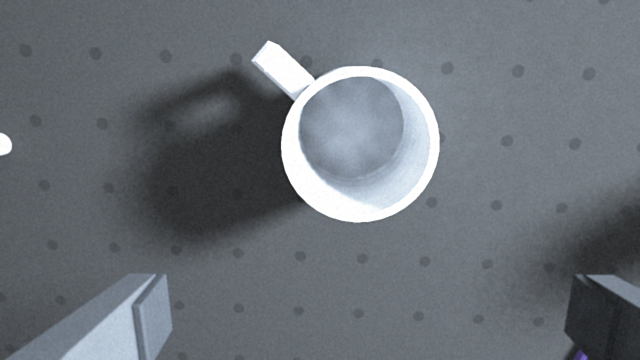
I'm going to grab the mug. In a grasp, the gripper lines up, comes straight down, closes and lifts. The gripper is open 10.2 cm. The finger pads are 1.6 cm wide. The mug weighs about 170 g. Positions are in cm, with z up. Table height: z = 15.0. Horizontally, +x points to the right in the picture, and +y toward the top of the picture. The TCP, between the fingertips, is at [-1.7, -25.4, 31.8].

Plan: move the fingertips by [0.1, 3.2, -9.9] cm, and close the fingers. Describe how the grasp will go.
It's held firmly, and lifts cleanly.
